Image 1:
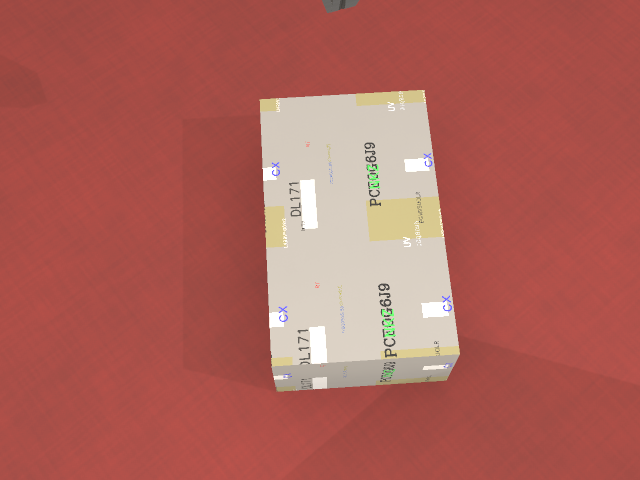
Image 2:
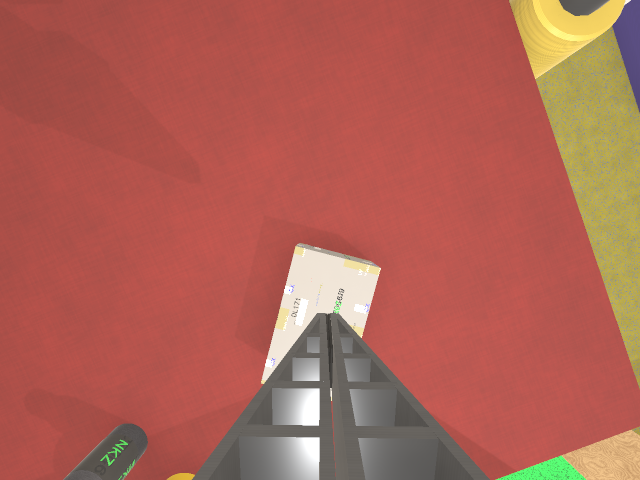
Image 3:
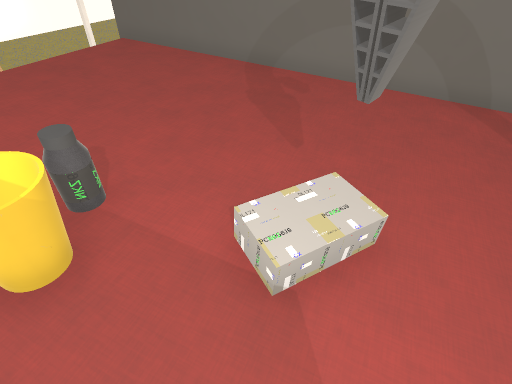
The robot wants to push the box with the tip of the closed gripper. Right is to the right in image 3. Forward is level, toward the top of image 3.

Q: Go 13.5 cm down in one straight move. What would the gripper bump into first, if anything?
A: The box
